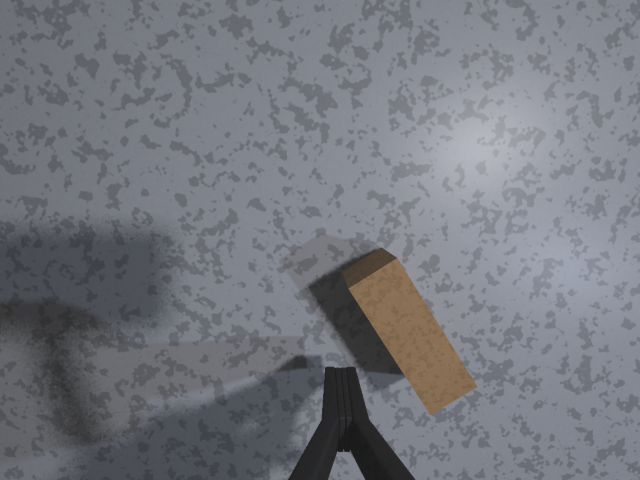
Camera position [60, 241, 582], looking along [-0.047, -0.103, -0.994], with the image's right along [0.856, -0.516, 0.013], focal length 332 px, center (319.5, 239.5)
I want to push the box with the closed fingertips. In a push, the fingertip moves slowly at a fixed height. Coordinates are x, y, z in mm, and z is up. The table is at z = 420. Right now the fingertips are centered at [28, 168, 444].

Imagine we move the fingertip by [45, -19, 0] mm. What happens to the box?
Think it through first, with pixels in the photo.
The push goes from [339, 382] to [449, 366].
In the photo, it goes mostly right.
The center of mass is at [403, 324]. Projected to the push's height, it's at [408, 331].
The push's line passes below the center of mass.
Pushing right, below the center of mass, turns it counterclockwise.
Answer: It slides, and turns counterclockwise by about 40° (seen from above).
